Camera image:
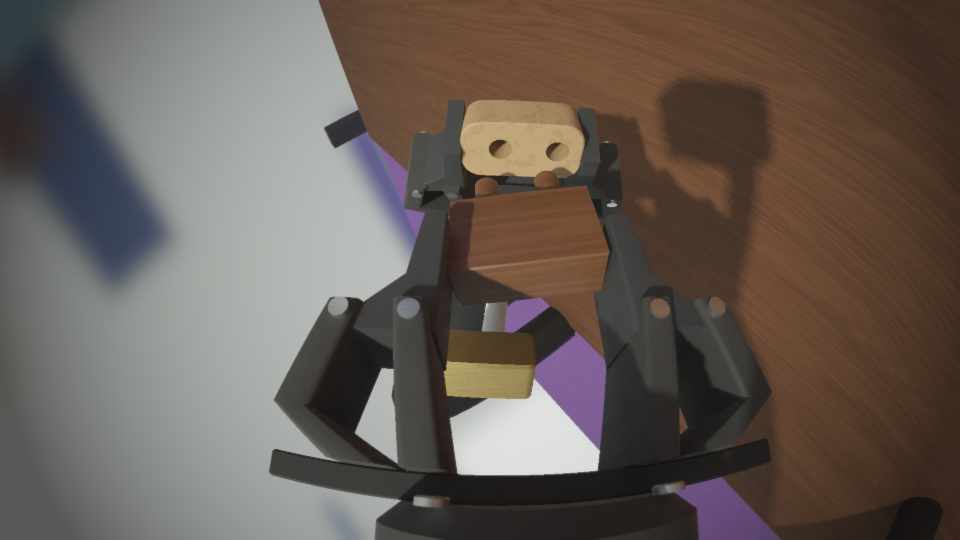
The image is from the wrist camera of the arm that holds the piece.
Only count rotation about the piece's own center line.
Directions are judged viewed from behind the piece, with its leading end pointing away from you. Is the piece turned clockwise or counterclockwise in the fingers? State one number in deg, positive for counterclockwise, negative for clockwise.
8
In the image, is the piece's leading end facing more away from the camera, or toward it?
Away
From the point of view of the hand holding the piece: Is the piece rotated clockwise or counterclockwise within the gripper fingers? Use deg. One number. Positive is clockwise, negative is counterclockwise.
-8
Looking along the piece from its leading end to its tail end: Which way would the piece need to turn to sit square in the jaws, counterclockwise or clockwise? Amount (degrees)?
8° counterclockwise
